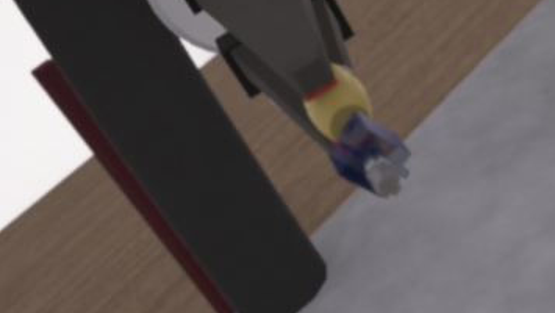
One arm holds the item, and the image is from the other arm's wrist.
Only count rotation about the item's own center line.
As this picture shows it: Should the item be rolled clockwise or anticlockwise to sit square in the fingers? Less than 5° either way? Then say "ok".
Clockwise

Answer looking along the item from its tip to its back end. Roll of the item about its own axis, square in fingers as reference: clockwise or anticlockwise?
Anticlockwise

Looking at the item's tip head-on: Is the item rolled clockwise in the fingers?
No

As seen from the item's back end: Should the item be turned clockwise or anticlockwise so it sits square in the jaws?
Anticlockwise
